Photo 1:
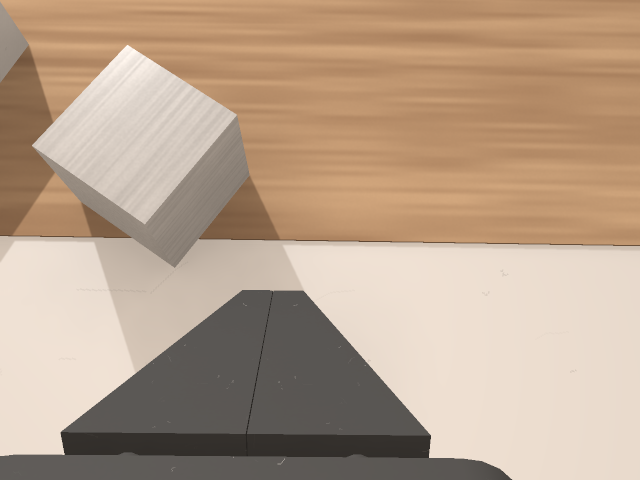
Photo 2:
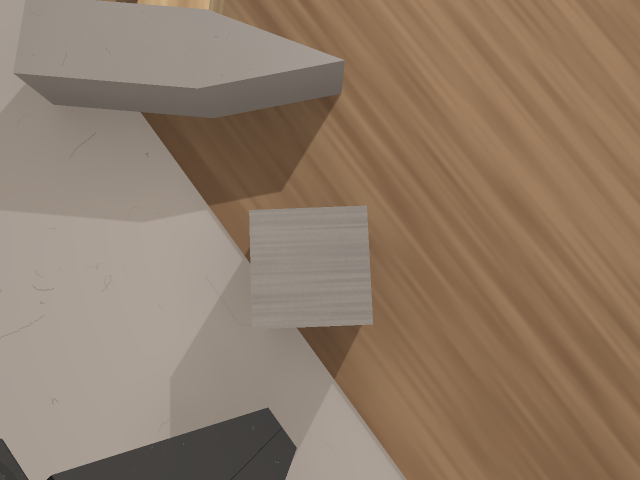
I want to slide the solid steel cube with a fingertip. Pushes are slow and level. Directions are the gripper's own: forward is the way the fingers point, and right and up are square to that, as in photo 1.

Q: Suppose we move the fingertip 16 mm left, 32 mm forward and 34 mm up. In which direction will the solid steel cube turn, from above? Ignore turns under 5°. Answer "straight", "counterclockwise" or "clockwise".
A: counterclockwise
